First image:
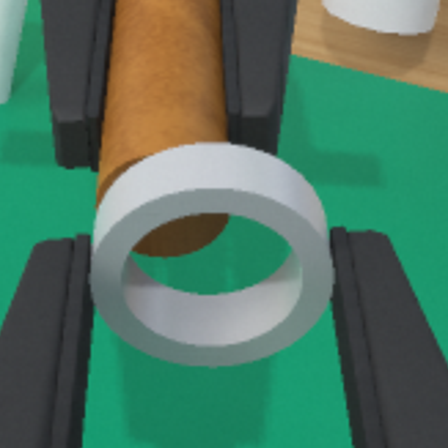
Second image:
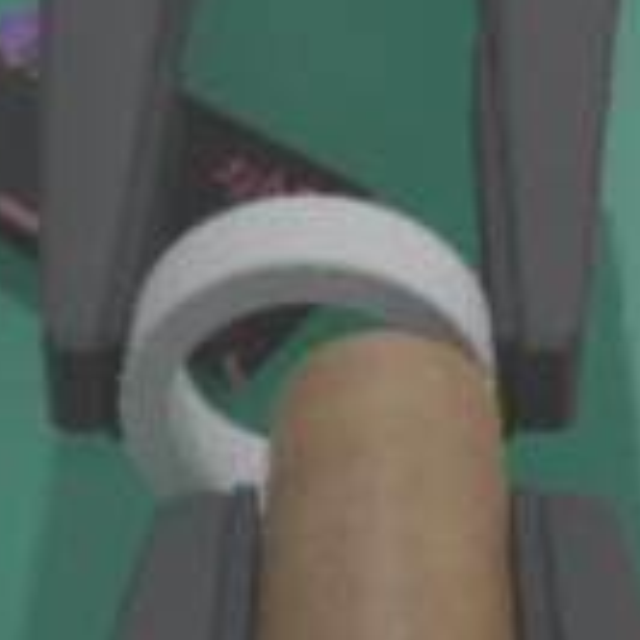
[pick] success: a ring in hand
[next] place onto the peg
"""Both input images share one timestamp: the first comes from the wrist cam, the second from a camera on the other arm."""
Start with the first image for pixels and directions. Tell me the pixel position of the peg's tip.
(163, 207)

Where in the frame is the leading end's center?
(210, 232)

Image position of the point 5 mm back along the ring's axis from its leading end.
(211, 266)

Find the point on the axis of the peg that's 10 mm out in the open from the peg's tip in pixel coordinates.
(161, 275)

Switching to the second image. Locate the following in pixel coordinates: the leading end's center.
(308, 414)

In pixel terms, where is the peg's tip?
(384, 423)

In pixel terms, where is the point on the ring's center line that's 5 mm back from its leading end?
(311, 364)

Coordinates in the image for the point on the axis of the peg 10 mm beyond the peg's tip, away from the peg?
(384, 324)

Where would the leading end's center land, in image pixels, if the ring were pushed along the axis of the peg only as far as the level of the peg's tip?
(307, 441)

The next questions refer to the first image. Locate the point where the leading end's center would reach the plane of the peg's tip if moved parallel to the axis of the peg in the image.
(209, 216)

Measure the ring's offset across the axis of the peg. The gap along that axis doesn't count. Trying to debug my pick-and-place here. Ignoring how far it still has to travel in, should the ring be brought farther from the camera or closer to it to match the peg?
Closer

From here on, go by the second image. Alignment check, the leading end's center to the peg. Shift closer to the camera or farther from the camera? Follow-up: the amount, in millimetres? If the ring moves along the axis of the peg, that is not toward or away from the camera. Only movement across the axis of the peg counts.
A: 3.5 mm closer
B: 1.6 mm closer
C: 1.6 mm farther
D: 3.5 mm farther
B

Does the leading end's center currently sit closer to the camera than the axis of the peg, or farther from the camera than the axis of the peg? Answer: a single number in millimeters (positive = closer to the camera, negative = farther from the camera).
-1.6

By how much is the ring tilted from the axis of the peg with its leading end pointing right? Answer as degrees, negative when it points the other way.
0
